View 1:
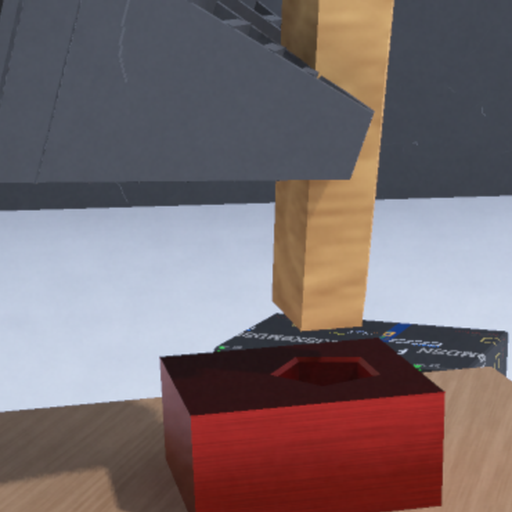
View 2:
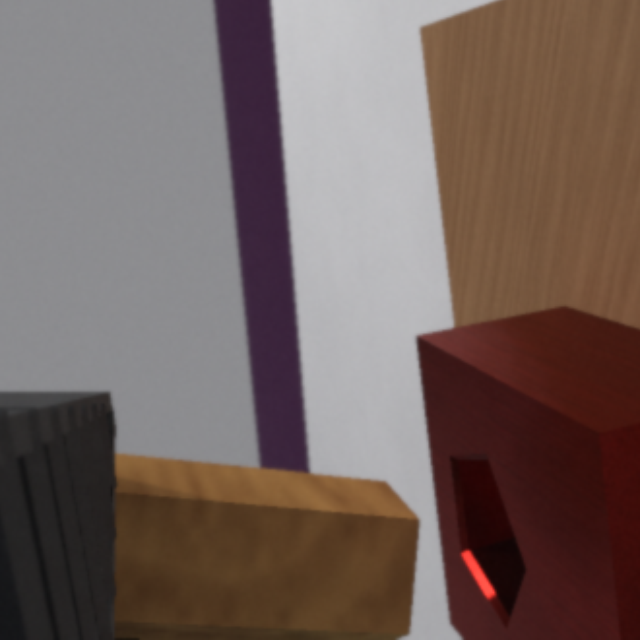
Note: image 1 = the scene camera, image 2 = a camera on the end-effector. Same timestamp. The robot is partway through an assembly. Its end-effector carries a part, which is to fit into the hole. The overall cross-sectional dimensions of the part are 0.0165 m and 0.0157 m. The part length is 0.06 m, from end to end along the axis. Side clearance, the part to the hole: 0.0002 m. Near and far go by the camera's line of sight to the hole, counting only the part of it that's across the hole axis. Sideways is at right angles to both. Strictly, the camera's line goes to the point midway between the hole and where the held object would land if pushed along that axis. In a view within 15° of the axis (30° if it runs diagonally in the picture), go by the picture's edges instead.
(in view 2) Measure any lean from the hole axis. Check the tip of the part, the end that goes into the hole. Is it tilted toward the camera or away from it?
Away from it
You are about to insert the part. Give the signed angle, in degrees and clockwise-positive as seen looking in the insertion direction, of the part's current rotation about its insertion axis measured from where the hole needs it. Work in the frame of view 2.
+20°
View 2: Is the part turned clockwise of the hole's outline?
Yes.
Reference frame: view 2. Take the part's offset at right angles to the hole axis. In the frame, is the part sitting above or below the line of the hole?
Below
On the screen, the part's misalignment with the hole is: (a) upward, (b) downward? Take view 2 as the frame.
(b) downward
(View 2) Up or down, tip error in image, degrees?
Down 17°
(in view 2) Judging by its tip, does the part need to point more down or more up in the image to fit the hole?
up
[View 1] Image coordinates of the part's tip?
[322, 305]
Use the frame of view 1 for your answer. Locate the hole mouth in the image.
[325, 369]
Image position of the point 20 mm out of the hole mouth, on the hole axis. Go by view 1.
[324, 252]
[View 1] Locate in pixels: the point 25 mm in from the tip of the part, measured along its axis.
[331, 168]
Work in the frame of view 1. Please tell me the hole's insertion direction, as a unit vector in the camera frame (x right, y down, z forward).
[0.03, 0.93, 0.38]
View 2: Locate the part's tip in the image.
[387, 566]
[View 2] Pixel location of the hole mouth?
[484, 531]
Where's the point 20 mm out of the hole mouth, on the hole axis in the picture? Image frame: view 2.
[298, 581]
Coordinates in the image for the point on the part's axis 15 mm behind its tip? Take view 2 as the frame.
[242, 556]
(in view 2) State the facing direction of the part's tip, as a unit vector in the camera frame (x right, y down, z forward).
[0.92, 0.20, 0.34]
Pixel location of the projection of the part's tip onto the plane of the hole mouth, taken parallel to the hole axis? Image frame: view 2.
[486, 539]
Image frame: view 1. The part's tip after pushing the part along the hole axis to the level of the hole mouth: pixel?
[323, 368]
